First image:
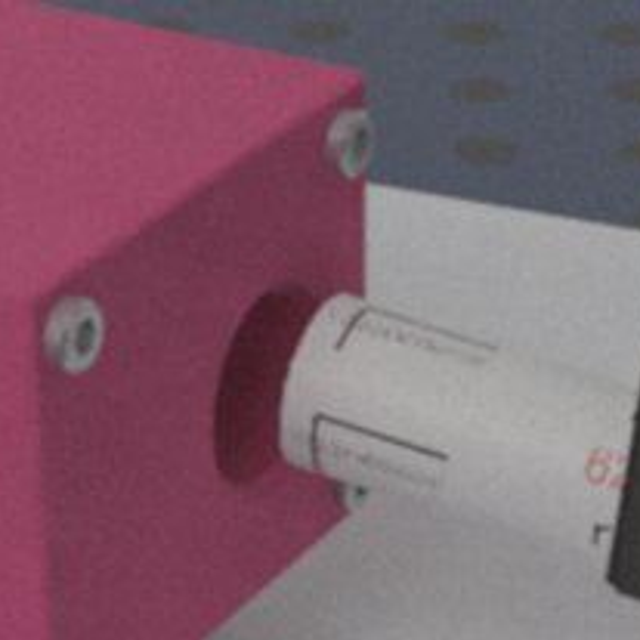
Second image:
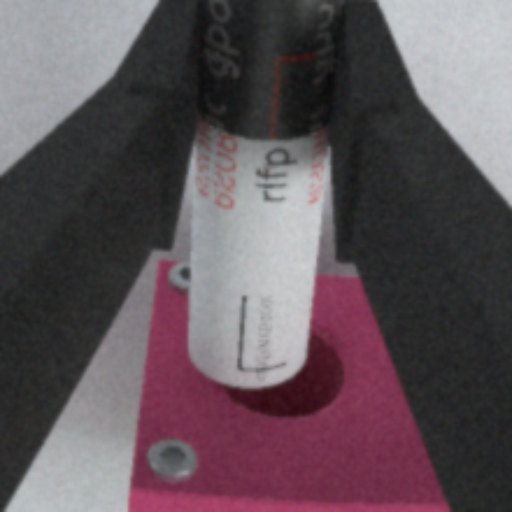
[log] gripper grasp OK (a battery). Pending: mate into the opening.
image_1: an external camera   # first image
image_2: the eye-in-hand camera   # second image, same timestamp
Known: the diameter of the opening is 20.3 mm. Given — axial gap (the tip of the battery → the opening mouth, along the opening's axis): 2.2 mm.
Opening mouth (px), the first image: [270, 392]
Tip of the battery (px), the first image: [316, 378]
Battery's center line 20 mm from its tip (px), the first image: [494, 436]
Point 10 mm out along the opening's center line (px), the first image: [356, 413]
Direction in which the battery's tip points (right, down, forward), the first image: [-0.93, -0.32, 0.21]
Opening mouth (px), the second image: [282, 364]
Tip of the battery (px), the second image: [247, 350]
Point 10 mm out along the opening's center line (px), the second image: [291, 323]
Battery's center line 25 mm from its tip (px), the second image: [256, 223]
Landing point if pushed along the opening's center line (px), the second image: [245, 359]
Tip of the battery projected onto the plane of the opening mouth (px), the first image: [298, 374]
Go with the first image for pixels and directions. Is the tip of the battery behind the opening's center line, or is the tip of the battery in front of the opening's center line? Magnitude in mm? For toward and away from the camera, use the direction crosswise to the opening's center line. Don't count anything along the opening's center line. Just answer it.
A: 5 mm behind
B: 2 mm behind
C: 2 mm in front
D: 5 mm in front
A
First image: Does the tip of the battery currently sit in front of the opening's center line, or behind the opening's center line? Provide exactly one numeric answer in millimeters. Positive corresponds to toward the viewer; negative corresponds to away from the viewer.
-5
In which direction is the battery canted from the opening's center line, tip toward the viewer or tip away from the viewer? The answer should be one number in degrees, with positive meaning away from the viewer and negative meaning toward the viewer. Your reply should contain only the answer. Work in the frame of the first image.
-7
